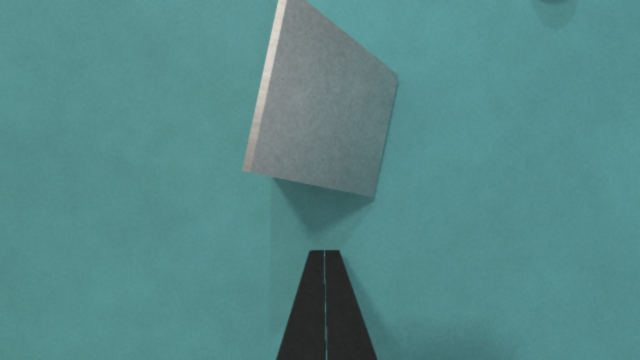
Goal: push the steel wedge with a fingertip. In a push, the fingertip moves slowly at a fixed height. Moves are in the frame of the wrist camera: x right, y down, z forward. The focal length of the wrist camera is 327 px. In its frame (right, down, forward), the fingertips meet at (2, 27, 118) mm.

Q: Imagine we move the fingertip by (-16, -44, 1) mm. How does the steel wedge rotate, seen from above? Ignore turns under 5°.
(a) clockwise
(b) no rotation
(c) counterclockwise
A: a
